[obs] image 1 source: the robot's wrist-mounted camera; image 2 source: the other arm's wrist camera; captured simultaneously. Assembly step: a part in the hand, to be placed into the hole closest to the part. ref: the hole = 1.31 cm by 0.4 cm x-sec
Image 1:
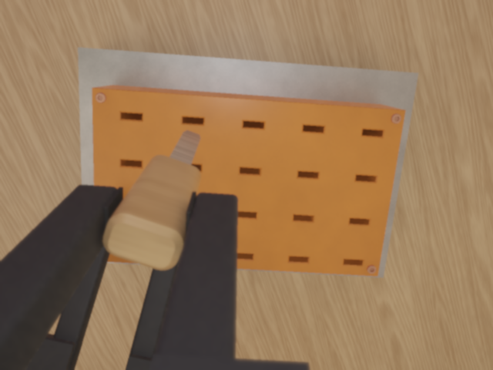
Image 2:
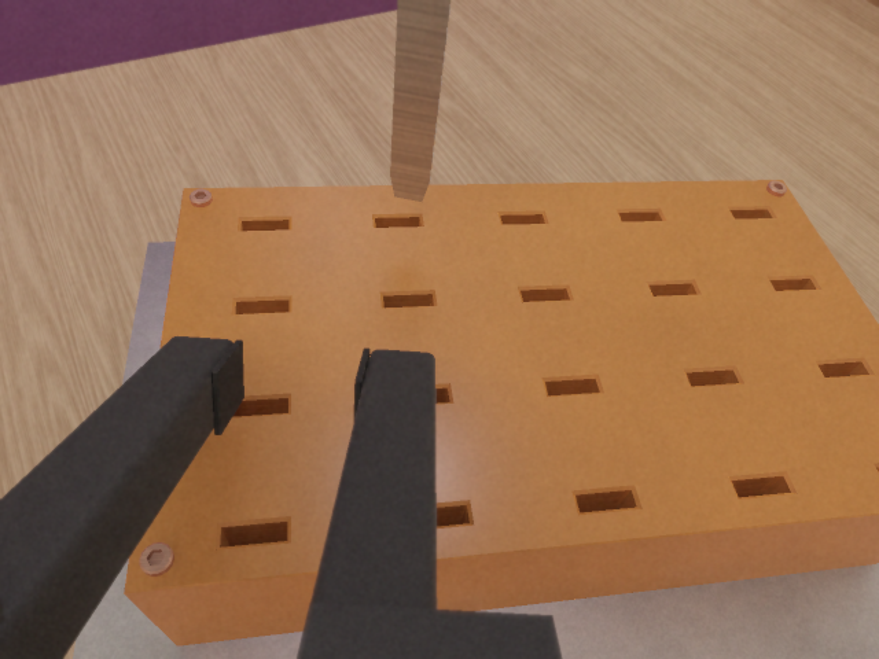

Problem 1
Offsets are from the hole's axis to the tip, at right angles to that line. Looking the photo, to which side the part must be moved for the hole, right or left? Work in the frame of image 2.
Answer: Left

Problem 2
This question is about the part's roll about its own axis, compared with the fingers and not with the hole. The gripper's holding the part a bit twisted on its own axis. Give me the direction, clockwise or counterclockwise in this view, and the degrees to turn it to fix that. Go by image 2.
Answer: Counterclockwise, 17°

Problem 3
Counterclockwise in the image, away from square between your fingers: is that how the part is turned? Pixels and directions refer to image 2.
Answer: No

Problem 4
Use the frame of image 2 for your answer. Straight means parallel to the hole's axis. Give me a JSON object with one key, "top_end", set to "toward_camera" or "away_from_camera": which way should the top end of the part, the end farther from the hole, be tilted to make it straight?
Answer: {"top_end": "away_from_camera"}

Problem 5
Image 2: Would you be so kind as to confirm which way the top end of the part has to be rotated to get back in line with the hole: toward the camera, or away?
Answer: Away

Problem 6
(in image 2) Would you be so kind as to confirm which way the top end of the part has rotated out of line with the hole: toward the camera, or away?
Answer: Toward

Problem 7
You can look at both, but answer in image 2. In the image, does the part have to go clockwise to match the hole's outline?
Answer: No.

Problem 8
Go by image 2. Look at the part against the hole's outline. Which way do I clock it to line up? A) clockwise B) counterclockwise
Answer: B

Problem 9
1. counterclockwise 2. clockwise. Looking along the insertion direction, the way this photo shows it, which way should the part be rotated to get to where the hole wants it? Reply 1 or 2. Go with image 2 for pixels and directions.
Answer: 1

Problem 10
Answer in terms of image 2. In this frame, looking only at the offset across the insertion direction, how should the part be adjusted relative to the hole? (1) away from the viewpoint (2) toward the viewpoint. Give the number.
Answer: 1

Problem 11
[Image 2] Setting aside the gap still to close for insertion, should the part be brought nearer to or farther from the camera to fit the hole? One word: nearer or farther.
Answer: farther
